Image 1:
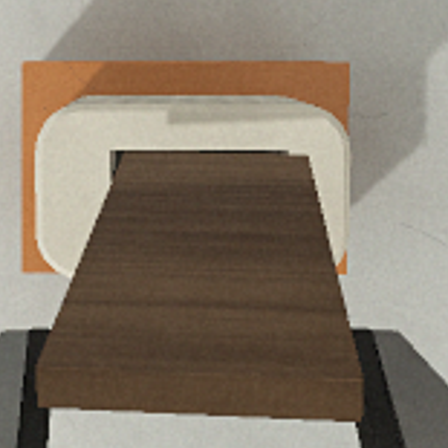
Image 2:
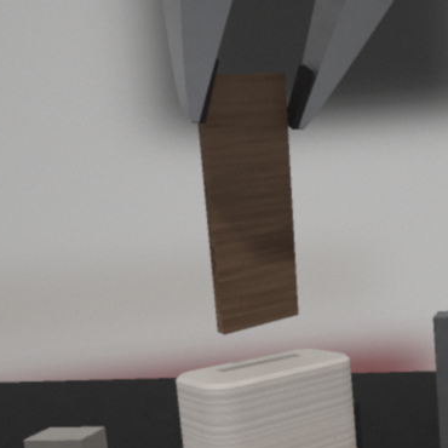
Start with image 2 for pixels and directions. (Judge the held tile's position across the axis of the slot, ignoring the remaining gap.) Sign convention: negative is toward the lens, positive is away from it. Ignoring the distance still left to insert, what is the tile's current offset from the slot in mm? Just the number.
2.3
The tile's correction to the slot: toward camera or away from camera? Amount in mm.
Toward camera, 2.3 mm.
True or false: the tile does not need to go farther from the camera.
True
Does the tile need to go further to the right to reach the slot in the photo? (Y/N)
N
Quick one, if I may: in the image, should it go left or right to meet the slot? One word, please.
left
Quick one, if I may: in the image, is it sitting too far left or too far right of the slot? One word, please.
right
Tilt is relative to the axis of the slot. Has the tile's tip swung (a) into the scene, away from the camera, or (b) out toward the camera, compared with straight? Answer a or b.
a
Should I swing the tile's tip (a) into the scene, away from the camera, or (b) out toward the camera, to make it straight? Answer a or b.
b
